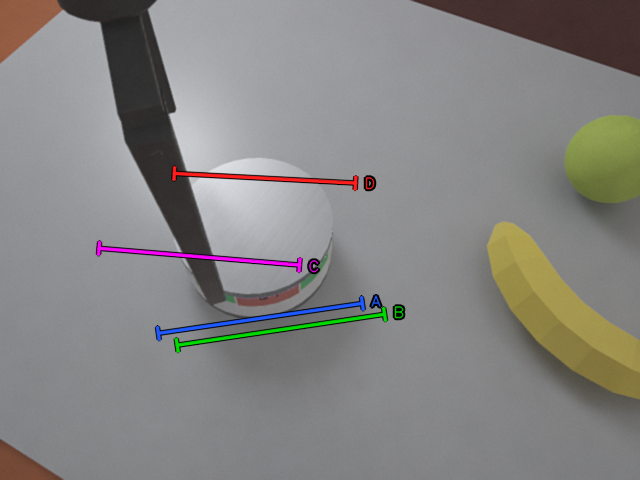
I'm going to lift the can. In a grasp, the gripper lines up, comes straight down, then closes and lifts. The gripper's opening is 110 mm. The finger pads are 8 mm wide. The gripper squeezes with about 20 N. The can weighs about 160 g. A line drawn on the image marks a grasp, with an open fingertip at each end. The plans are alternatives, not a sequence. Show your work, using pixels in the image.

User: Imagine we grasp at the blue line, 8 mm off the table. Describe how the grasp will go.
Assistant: Open fingertips: (158, 333) and (362, 303)
Way in: clear.
The fingers overlap it by 27 mm from their tips.
They only catch its edge, so the first finger pushes it aside.
Answer: A finger catches its edge, and pushes it aside.

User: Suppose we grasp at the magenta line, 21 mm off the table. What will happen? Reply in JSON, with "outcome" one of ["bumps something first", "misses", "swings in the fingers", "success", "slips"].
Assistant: Open fingertips: (99, 248) and (299, 265)
Way in: a finger hits the can at (300, 248).
Answer: {"outcome": "bumps something first"}
